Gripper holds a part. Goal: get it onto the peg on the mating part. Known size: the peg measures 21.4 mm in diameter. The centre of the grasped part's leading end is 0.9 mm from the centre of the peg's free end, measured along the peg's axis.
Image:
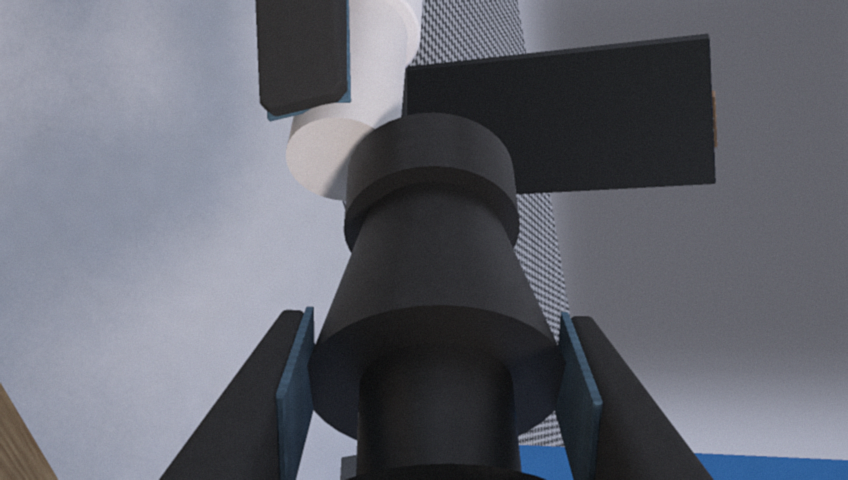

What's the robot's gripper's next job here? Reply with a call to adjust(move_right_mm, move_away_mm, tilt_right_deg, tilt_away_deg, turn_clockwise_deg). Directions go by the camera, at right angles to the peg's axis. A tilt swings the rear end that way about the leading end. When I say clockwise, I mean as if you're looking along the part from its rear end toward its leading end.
adjust(-17.3, -1.1, -3, 1, 0)
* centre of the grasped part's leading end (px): [430, 177]
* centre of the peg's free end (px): [341, 161]
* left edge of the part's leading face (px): [347, 171]
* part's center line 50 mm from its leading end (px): [436, 398]
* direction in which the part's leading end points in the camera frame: [-0.01, -0.73, 0.68]
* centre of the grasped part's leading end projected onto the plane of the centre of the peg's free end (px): [430, 174]
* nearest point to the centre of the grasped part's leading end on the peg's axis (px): [341, 164]
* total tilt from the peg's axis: 2.8°
